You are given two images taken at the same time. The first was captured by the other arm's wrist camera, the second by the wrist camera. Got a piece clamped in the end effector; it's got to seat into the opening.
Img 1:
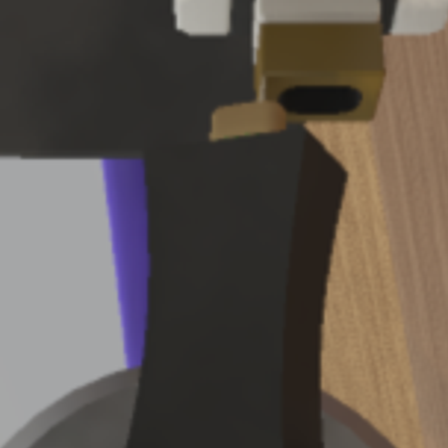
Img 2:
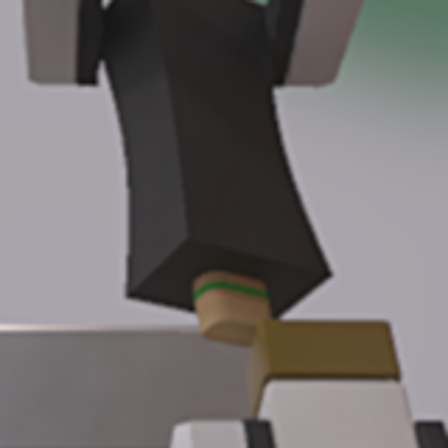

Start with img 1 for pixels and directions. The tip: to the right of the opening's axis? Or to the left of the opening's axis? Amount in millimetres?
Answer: 7 mm left
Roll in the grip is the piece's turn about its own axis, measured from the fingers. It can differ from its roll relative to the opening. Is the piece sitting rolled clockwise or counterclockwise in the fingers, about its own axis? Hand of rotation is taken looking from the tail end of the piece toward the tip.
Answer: counterclockwise
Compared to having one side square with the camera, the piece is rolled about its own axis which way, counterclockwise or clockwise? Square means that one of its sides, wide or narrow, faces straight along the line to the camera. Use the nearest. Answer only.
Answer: counterclockwise
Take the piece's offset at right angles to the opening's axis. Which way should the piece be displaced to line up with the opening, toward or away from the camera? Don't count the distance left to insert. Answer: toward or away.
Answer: away
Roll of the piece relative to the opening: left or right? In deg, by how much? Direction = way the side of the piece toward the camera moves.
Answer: 28° left
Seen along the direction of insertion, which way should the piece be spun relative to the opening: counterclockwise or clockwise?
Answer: It should be spun clockwise.
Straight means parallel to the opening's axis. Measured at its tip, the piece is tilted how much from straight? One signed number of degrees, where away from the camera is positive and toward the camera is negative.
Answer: -8°
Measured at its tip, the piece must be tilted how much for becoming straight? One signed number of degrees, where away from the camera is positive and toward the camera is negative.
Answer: +8°
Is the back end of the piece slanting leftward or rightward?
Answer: It slants leftward.
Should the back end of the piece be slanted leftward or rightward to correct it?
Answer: It should be slanted rightward.
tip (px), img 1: (249, 112)
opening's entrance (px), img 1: (319, 100)
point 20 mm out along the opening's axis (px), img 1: (331, 289)
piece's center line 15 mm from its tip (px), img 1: (239, 262)
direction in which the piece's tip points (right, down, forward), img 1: [0.08, -0.95, 0.30]
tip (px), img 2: (237, 334)
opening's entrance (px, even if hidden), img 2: (315, 346)
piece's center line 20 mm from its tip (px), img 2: (205, 159)
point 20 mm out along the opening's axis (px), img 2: (288, 186)
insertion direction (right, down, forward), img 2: [0.00, 0.77, -0.64]
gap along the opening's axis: 2 mm
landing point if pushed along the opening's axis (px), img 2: (239, 349)
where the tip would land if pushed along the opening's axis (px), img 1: (249, 97)
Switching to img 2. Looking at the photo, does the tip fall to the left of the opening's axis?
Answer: yes
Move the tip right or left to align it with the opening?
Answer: right
